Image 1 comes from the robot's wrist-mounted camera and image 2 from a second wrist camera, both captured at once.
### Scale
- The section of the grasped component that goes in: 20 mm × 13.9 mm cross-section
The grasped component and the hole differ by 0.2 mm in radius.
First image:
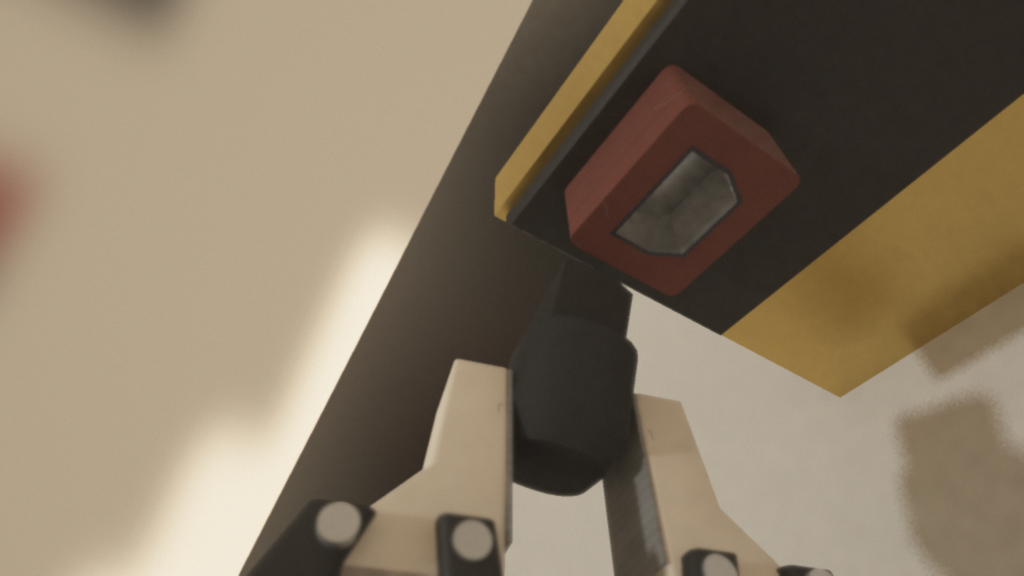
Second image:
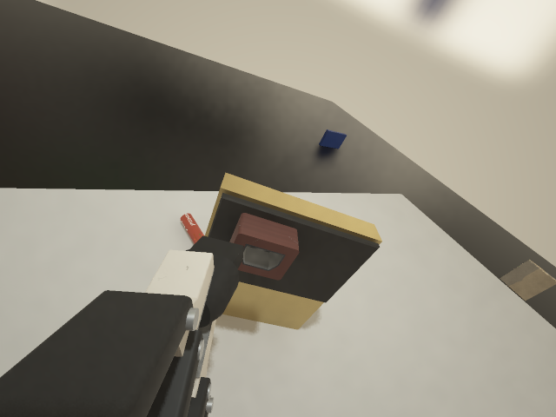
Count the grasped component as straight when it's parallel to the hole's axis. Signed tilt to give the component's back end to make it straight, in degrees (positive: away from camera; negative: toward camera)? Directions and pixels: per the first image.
-6°

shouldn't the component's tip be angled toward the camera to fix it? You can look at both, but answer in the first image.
no

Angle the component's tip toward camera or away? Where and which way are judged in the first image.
away

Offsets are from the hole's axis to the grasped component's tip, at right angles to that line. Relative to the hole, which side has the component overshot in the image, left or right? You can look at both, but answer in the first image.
Left

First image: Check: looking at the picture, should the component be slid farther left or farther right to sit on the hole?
Farther right

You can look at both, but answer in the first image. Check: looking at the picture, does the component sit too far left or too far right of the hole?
Too far left

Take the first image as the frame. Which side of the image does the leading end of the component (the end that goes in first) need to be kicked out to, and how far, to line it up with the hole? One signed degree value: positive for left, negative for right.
17°

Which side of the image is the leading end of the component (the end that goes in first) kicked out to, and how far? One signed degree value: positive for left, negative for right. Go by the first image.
-17°

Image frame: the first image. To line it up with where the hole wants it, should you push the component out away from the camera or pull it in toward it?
Pull in

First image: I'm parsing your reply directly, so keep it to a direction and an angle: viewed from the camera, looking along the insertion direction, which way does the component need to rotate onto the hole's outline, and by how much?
clockwise 17°
